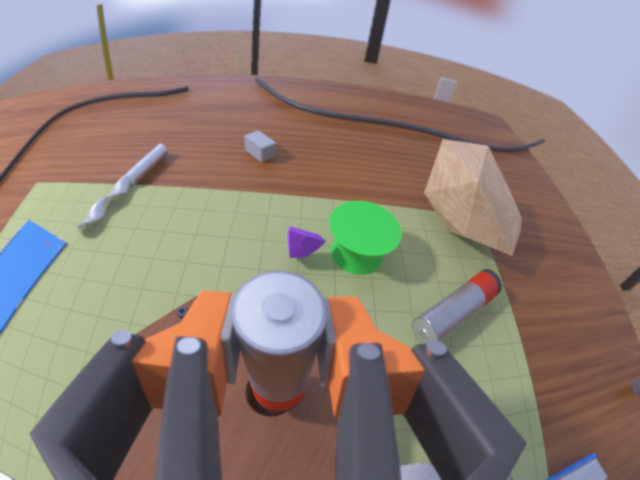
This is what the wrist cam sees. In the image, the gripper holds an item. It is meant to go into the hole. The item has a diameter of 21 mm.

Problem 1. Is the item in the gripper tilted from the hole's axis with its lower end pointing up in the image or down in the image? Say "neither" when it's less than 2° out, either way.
neither
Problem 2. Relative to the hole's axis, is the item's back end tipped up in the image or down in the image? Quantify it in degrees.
0°
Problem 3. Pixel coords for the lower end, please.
x=278, y=388
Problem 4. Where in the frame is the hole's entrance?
x=271, y=392
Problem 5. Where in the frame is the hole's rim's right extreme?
x=295, y=394
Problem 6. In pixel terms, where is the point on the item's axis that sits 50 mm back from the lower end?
x=278, y=343
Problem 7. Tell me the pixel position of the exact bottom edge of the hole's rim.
x=269, y=416
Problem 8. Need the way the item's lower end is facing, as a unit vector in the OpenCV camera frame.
[-0.11, 0.65, 0.75]
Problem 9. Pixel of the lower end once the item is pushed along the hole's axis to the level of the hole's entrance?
x=278, y=393
